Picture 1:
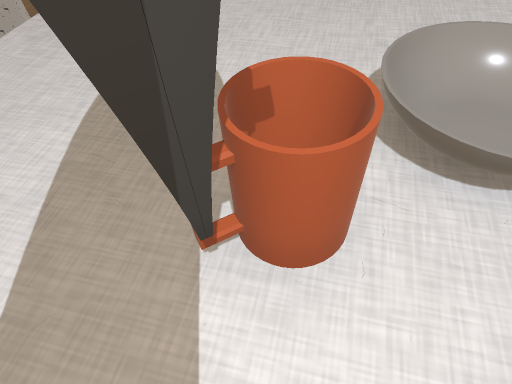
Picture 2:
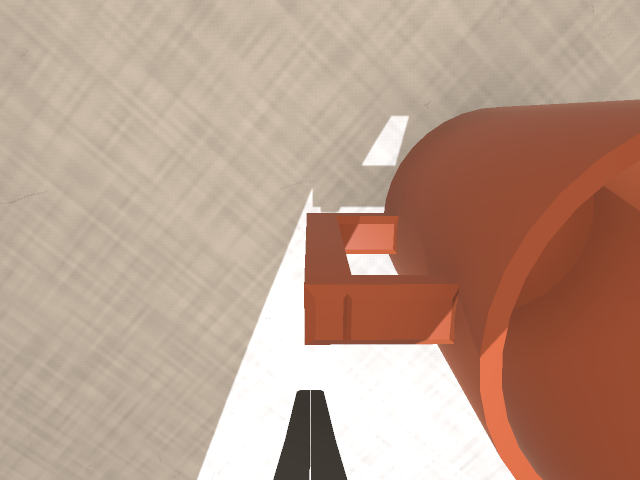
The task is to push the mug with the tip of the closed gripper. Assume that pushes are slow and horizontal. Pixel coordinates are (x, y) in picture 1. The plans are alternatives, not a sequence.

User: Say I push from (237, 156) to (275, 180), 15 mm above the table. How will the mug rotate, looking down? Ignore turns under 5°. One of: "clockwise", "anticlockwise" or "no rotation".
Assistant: clockwise

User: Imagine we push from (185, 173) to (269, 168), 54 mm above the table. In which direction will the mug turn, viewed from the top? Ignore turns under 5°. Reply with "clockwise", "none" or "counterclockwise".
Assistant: none

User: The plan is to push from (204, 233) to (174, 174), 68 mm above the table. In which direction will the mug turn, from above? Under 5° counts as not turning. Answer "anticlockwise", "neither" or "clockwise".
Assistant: clockwise

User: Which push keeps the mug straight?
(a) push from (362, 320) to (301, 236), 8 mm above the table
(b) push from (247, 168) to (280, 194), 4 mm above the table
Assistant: (a)
